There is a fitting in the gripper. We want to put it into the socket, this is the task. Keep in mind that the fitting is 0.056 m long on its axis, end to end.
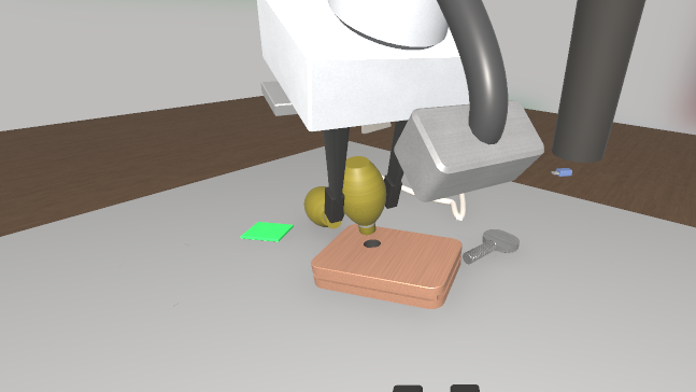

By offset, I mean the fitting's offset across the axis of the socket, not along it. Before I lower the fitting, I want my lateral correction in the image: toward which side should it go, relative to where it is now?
The right.
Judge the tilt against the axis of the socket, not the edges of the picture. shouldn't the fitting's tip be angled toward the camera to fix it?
yes
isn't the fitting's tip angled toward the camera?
no
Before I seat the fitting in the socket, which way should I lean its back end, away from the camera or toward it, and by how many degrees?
Away from the camera, by 10 degrees.
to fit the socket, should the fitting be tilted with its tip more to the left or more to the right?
left
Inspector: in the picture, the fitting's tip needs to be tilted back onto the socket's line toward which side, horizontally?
Left
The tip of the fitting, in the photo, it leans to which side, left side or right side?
right
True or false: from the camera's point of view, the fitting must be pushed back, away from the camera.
False
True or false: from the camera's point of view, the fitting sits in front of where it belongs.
False
